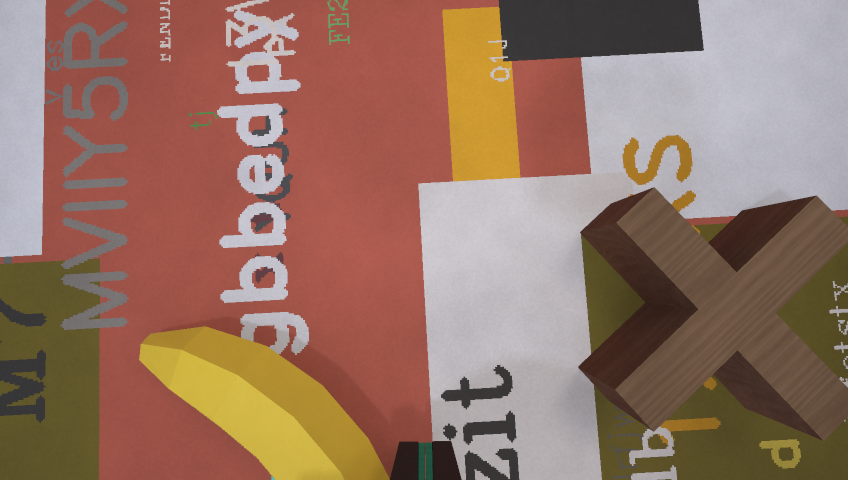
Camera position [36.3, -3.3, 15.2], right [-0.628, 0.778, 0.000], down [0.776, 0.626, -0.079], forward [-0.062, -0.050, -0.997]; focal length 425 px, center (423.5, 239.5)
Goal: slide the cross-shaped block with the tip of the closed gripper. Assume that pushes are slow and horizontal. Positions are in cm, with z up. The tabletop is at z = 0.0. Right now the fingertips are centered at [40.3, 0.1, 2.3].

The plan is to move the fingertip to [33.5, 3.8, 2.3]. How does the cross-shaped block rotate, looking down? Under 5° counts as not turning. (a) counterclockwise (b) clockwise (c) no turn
a
